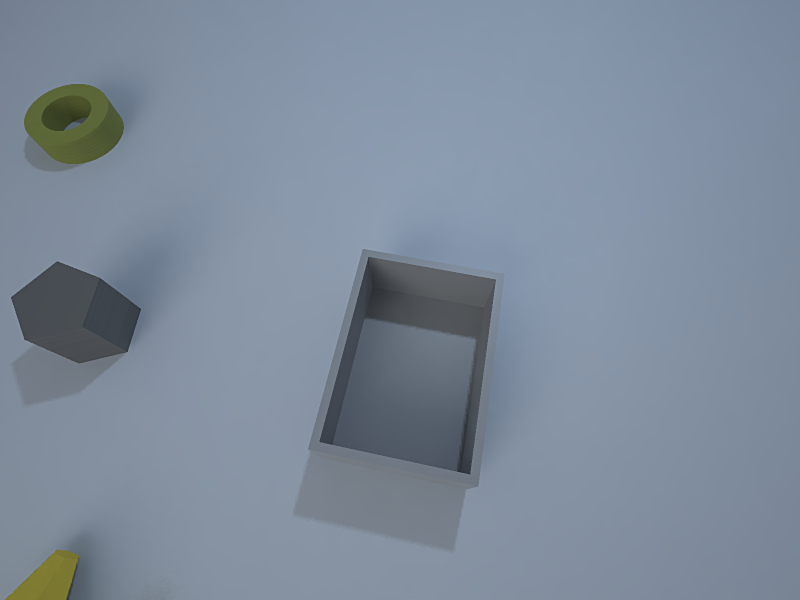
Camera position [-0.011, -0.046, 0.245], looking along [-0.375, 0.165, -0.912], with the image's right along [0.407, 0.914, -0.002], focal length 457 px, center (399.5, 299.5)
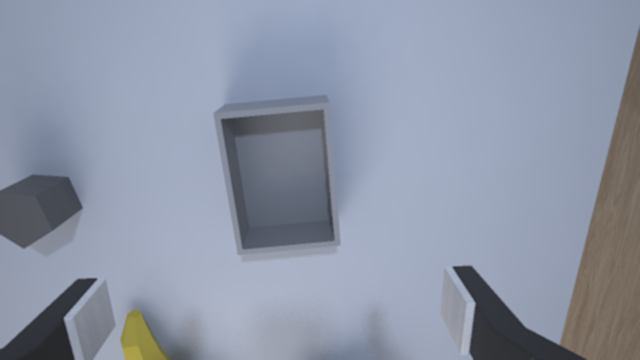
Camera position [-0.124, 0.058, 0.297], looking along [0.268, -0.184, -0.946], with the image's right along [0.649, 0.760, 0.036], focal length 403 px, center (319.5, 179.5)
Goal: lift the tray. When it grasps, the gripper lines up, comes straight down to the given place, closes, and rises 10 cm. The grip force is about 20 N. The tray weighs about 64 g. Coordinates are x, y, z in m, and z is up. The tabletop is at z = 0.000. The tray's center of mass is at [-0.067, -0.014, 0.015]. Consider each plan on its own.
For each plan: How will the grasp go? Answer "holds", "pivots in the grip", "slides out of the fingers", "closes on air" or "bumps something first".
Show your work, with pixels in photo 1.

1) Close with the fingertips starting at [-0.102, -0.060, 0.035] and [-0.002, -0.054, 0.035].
Open fingertips: [297, 332] and [390, 535]
Their height above the table: 0.035 m
Way in: clear.
The fingers overlap it by 0.004 m from their tips.
They meet a corner or a slope.
That's too steep for friction to hold.
Answer: slides out of the fingers

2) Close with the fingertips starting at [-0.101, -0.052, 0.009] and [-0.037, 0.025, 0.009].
Open fingertips: [322, 344] and [504, 393]
Their height above the table: 0.009 m
Way in: clear.
The fingers overlap it by 0.030 m from their tips.
Width at the pads: 0.074 m
Once gripped, the pads press on it head-on.
Weight: about 64 g
Center of mass: [412, 368], 0.002 m horizontally from the middle of where it's gripped
The pads can hold that.
Answer: holds

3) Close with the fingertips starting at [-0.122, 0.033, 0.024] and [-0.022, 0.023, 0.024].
Open fingertips: [447, 244] and [521, 416]
Their height above the table: 0.024 m
Way in: clear.
The fingers overlap it by 0.015 m from their tips.
They meet a corner or a slope.
That's too steep for friction to hold.
Answer: slides out of the fingers

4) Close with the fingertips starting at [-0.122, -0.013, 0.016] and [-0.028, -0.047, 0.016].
Open fingertips: [373, 281] and [382, 470]
Their height above the table: 0.016 m
Way in: a finger hits the tray at [359, 261].
Answer: bumps something first

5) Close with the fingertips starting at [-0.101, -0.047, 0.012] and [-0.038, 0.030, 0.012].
Open fingertips: [329, 338] and [512, 387]
Their height above the table: 0.012 m
Way in: clear.
The fingers overlap it by 0.027 m from their tips.
Width at the pads: 0.074 m
Once gripped, the pads press on it head-on.
Weight: about 64 g
Center of mass: [412, 368], 0.005 m horizontally from the middle of where it's gripped
The pads can hold that.
Answer: holds
